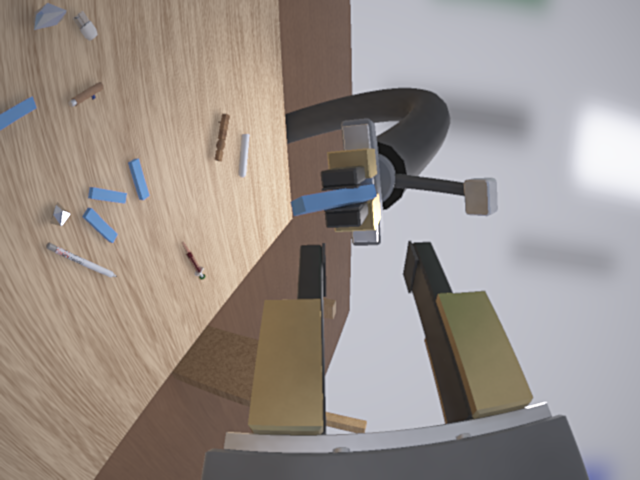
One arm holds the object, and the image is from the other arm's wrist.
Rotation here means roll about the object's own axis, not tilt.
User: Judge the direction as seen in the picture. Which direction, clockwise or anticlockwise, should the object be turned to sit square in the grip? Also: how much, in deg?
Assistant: Clockwise, 16°

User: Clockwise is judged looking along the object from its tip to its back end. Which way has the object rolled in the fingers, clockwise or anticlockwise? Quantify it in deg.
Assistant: Anticlockwise, 16°
